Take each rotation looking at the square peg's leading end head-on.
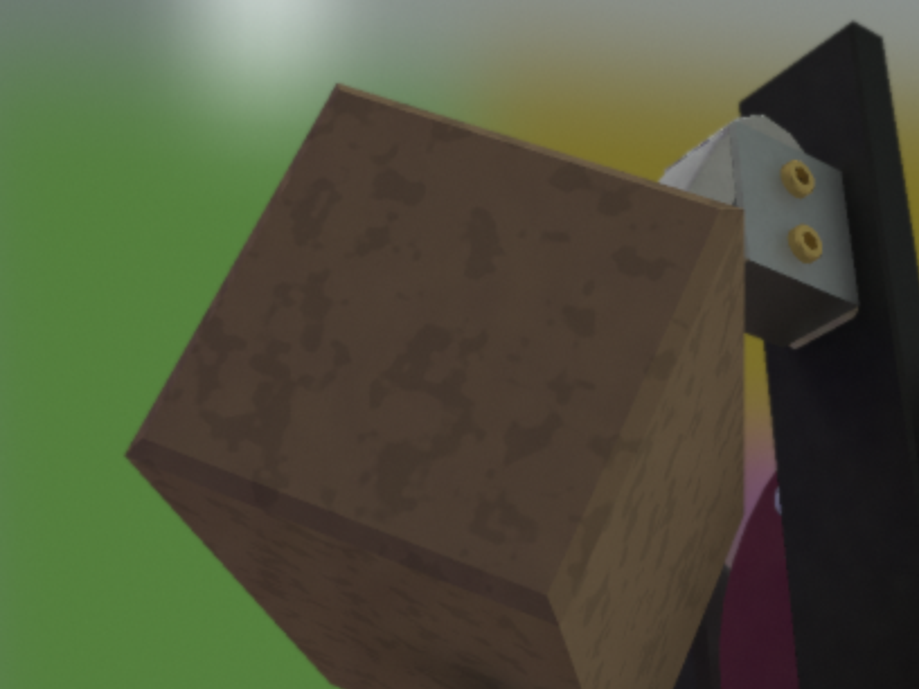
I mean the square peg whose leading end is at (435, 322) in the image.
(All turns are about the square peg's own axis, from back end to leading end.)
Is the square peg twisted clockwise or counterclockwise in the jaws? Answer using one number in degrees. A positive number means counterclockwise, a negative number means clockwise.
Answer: -26
